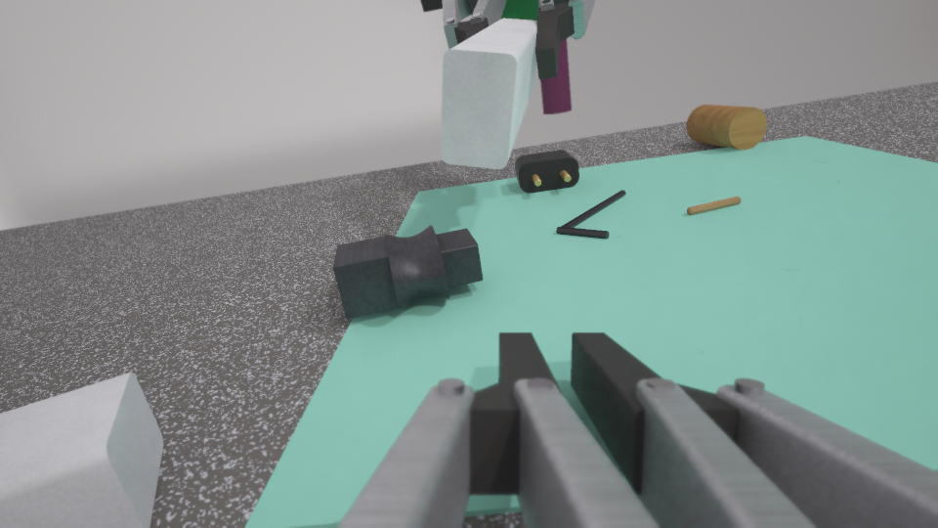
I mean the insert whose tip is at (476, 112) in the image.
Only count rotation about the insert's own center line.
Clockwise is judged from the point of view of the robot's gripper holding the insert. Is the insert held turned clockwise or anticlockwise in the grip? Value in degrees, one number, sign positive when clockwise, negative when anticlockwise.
-13
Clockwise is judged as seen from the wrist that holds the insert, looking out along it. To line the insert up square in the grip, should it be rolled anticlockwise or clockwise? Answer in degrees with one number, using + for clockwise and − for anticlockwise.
+13
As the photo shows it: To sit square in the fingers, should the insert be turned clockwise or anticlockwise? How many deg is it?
13 degrees anticlockwise
